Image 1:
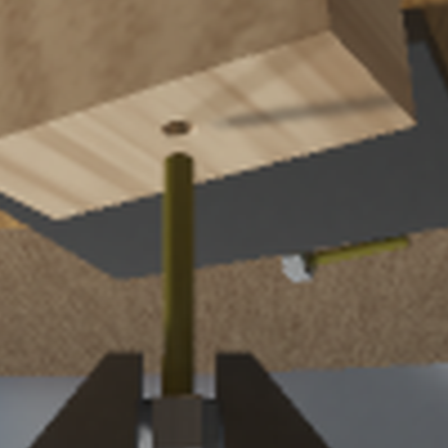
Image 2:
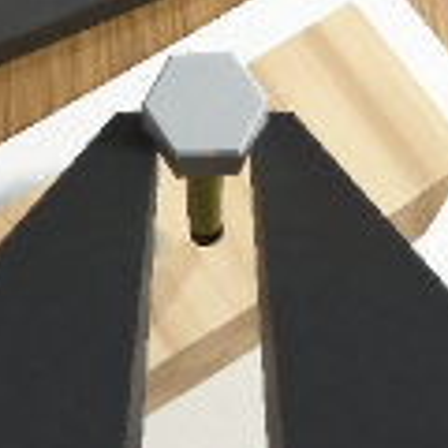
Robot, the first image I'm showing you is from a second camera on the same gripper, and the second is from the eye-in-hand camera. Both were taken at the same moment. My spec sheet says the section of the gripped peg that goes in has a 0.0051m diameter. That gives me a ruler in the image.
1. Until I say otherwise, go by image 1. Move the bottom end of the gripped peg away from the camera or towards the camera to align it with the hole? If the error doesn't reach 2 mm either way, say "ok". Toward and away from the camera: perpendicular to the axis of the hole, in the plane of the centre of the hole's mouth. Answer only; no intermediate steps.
ok
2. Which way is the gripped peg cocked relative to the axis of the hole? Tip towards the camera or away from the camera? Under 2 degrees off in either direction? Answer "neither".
neither
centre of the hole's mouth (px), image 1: (178, 129)
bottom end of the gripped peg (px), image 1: (178, 158)
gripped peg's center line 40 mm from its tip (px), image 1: (179, 398)
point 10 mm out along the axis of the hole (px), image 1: (178, 184)
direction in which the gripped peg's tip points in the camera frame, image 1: [0.00, -0.91, 0.42]
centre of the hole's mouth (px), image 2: (204, 229)
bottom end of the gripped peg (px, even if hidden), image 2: (204, 220)
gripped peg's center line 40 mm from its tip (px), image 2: (204, 130)
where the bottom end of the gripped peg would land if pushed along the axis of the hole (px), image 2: (204, 229)
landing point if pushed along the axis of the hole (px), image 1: (178, 129)
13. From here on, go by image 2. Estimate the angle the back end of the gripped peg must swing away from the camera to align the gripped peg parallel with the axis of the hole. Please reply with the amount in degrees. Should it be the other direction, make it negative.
1
